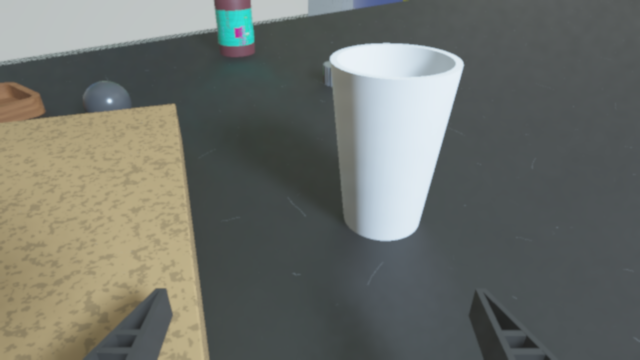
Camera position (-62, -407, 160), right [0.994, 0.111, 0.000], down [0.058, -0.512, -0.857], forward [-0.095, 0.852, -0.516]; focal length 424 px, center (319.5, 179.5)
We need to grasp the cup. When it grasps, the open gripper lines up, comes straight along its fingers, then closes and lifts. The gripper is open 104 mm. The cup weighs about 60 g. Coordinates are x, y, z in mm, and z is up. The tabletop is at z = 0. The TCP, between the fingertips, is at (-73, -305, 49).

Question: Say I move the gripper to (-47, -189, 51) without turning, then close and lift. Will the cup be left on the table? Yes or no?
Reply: No
